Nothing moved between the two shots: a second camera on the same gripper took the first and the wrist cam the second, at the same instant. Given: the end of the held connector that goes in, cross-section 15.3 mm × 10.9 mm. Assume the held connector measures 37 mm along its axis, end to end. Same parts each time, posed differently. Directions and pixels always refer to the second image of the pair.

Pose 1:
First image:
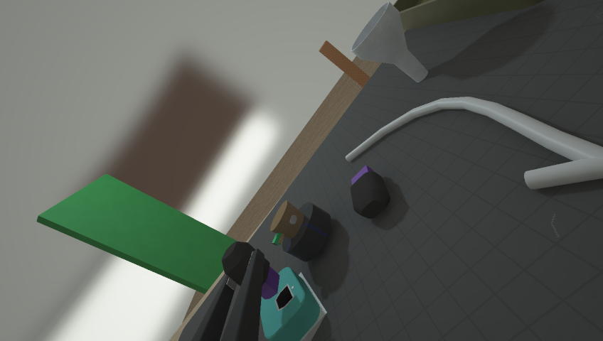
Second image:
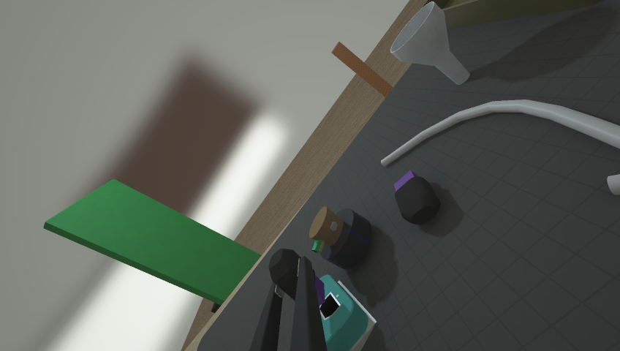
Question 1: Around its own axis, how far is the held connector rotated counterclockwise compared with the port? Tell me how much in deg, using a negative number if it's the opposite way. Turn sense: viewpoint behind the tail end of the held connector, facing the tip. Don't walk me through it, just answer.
-22
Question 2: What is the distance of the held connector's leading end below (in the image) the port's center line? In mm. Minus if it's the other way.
0.1
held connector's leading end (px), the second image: (318, 297)
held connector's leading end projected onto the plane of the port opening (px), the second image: (329, 307)
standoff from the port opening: 10.9 mm

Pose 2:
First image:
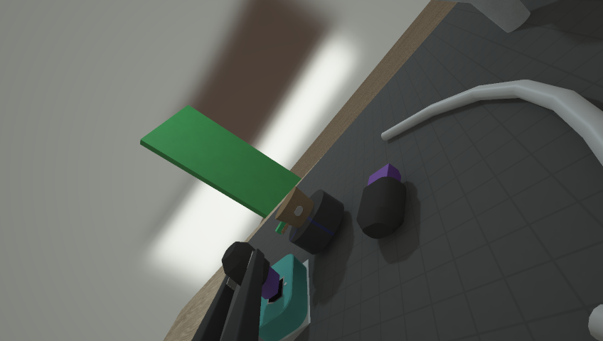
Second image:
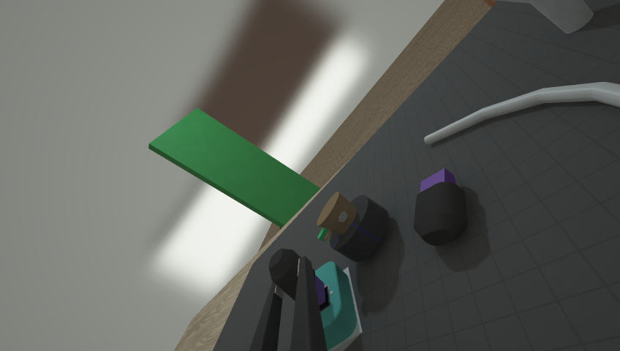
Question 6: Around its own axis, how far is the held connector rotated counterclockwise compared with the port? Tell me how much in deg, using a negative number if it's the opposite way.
0
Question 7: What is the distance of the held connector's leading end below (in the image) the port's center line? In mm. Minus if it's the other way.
-0.1
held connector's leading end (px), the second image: (318, 296)
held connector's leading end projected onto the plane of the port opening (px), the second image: (321, 299)
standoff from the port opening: 2.8 mm

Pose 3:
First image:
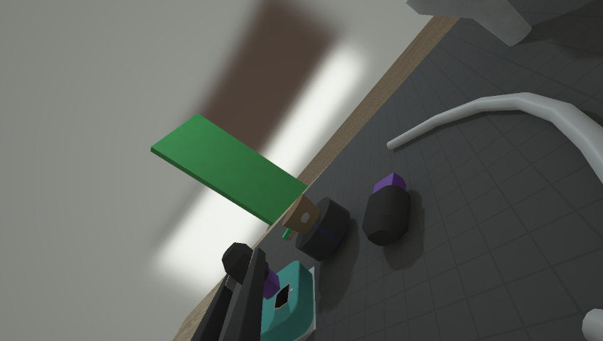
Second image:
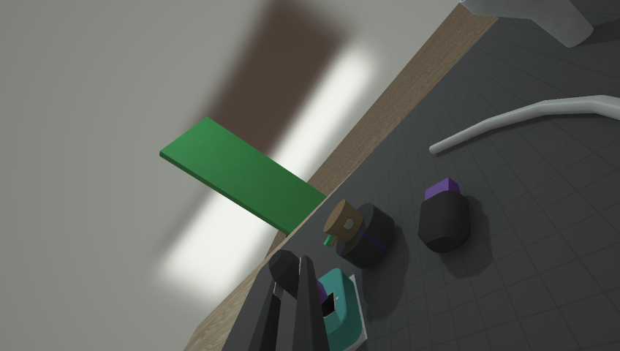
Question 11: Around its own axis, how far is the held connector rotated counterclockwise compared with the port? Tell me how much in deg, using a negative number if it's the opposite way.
16
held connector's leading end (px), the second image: (319, 297)
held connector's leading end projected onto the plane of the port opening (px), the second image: (329, 306)
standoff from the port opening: 9.3 mm

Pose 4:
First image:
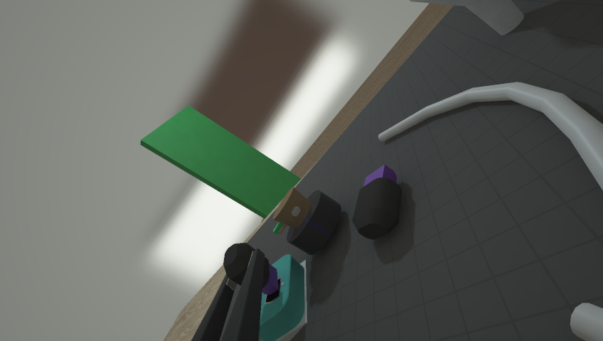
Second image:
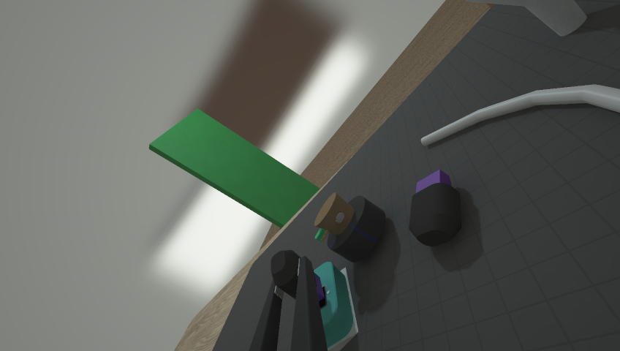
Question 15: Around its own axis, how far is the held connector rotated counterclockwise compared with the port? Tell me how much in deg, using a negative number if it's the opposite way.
0
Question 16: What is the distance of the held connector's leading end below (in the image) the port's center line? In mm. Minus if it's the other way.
-2.5
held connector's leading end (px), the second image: (315, 291)
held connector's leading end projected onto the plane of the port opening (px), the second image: (317, 293)
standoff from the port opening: 2.4 mm

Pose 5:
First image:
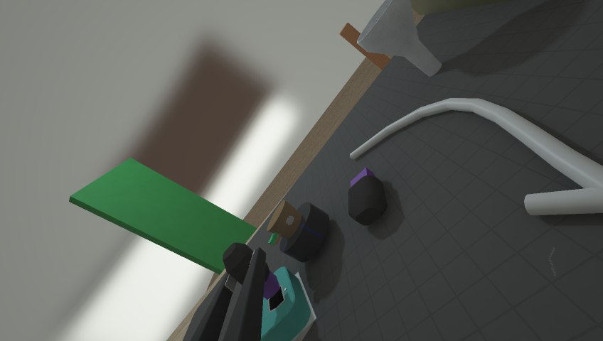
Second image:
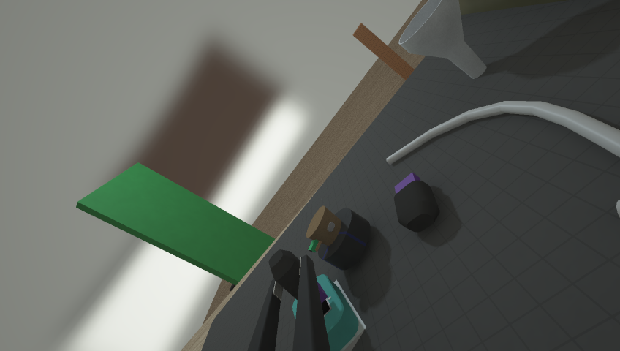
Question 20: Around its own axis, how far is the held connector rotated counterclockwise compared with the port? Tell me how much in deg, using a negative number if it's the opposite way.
4
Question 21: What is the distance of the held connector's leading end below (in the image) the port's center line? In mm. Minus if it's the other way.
-3.6
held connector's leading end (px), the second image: (317, 297)
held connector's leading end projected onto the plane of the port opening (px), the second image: (326, 305)
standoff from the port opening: 8.3 mm

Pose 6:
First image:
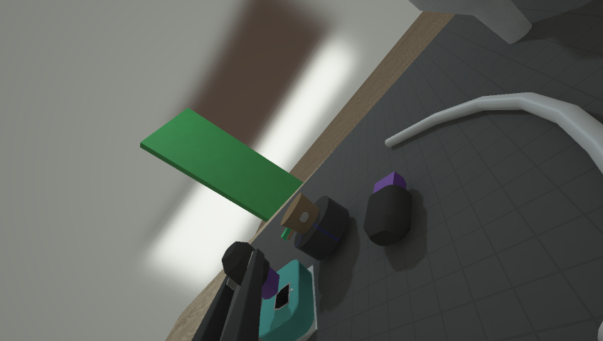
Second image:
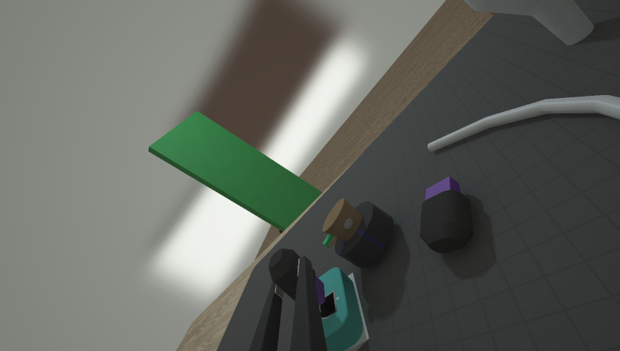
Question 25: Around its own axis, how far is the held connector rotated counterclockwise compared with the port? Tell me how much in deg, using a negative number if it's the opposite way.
0
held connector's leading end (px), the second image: (318, 297)
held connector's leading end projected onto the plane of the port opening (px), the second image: (327, 305)
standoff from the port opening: 8.9 mm
